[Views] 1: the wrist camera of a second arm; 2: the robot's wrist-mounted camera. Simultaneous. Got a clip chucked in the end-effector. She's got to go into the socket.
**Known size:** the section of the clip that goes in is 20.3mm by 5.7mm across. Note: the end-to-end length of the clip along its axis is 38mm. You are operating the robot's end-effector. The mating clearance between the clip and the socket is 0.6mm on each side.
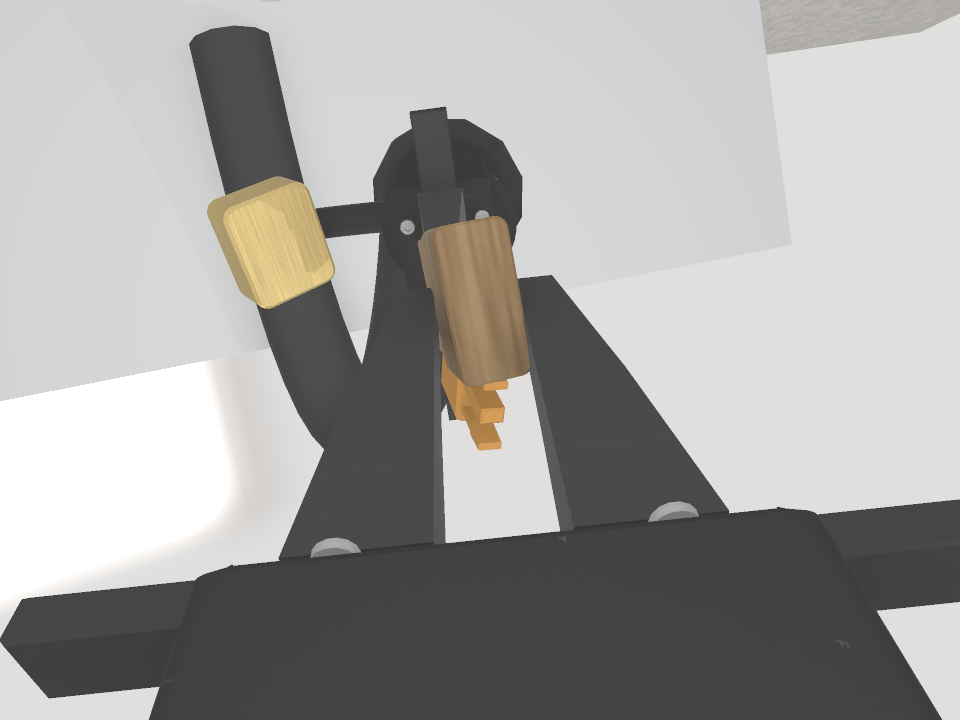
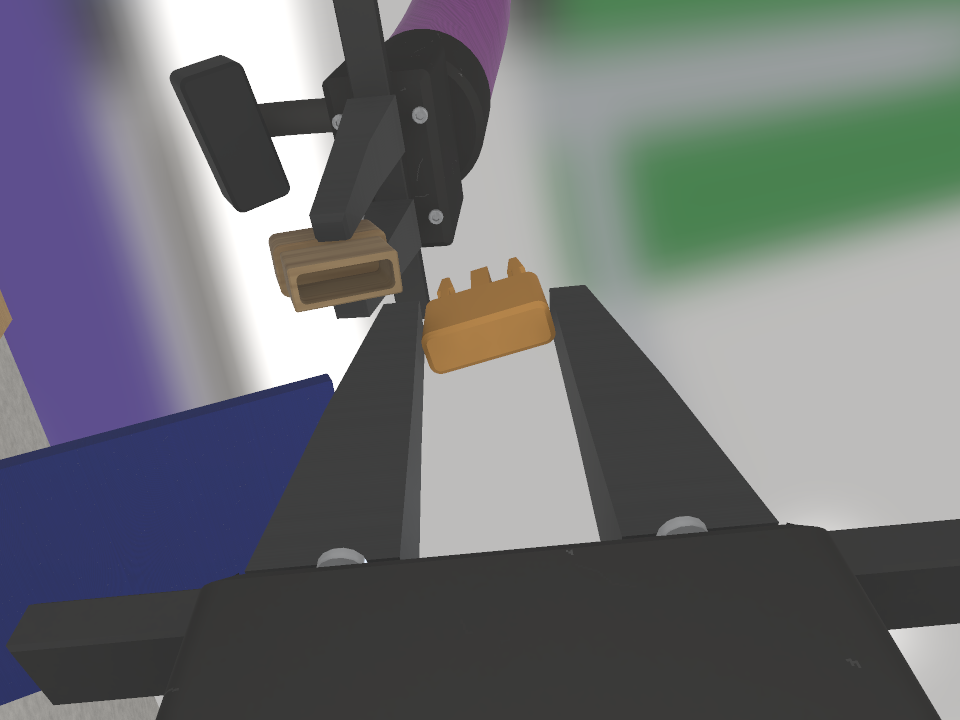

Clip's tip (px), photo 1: [492, 416]
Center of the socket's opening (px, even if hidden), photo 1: [451, 292]
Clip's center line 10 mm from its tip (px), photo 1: [482, 395]
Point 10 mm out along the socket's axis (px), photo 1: [444, 290]
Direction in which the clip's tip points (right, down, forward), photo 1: [0.24, 0.45, -0.86]
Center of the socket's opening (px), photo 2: [347, 281]
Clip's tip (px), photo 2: [482, 279]
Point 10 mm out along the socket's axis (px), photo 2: [355, 293]
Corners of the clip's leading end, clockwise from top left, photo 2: [441, 279], [516, 256], [523, 279], [448, 301]
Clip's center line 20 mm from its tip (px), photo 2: [485, 307]
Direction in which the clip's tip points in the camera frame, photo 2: [-0.03, -0.40, 0.92]
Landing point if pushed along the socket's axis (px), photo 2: [477, 275]
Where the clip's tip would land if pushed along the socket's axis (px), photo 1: [496, 420]
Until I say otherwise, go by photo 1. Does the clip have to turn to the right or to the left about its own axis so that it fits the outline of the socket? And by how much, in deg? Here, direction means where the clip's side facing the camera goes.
12° left
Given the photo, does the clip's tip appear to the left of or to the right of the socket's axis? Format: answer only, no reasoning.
Right
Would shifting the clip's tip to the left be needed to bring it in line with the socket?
Yes
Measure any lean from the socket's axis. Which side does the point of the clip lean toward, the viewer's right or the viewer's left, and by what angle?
The viewer's right, 3°
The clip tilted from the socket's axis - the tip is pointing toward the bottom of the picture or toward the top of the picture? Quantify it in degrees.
18° down
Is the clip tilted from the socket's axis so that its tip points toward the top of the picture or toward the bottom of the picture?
Down
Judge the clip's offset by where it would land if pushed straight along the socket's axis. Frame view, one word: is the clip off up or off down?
down
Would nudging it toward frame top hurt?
No
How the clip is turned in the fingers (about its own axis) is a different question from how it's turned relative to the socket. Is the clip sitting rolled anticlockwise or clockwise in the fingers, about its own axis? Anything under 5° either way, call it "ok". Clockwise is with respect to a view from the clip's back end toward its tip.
Anticlockwise
